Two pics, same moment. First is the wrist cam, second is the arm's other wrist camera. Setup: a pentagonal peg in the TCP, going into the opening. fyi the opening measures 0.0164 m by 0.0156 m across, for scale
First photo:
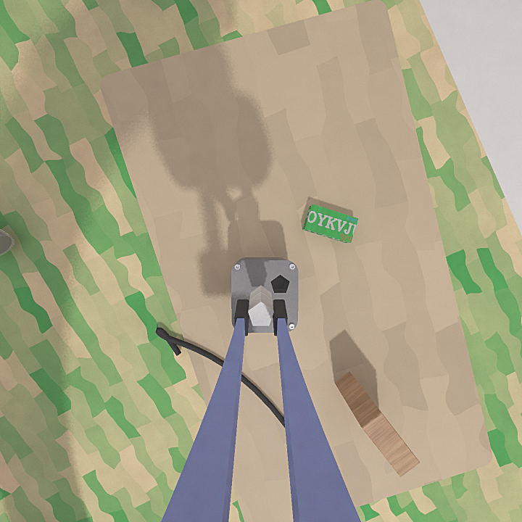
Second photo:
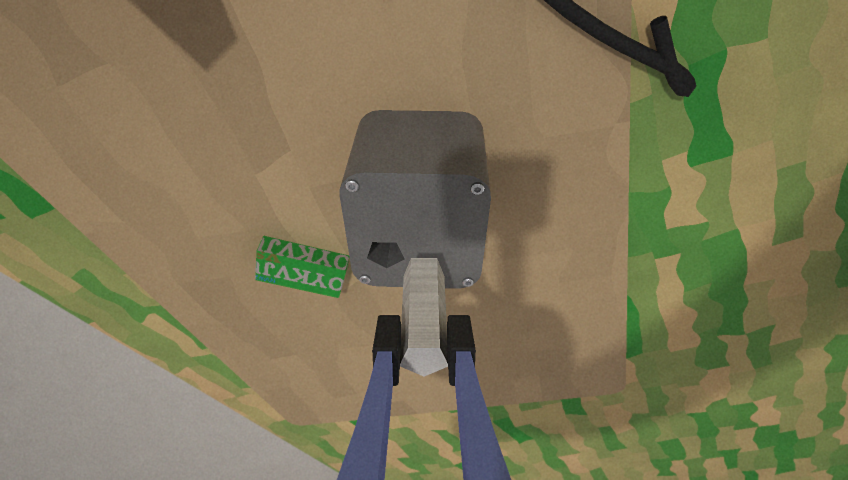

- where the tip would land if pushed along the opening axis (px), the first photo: (260, 291)
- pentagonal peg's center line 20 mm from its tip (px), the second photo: (424, 309)
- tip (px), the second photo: (424, 271)
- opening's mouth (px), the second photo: (385, 254)
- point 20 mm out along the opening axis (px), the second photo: (380, 290)
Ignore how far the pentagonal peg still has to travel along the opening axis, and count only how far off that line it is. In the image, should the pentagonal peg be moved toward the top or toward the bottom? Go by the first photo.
Top
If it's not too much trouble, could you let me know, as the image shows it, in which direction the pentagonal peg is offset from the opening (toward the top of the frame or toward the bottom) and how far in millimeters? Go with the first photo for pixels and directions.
Toward the bottom of the frame, 6 mm
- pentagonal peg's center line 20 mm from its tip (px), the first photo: (260, 303)
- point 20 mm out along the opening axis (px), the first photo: (283, 289)
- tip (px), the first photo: (260, 295)
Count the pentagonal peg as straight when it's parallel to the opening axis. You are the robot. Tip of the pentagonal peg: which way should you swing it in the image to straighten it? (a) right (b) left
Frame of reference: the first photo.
b
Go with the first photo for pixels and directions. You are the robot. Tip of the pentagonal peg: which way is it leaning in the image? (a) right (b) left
a
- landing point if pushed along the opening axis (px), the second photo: (425, 245)
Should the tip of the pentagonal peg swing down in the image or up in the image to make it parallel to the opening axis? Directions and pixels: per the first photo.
down
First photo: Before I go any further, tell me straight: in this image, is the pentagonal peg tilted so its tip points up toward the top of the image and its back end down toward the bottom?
Yes
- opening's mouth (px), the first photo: (280, 284)
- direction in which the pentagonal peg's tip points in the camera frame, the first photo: [0.00, -0.13, 0.99]
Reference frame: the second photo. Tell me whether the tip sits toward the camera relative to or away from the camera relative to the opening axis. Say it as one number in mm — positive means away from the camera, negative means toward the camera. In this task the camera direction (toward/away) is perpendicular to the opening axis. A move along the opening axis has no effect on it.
-8
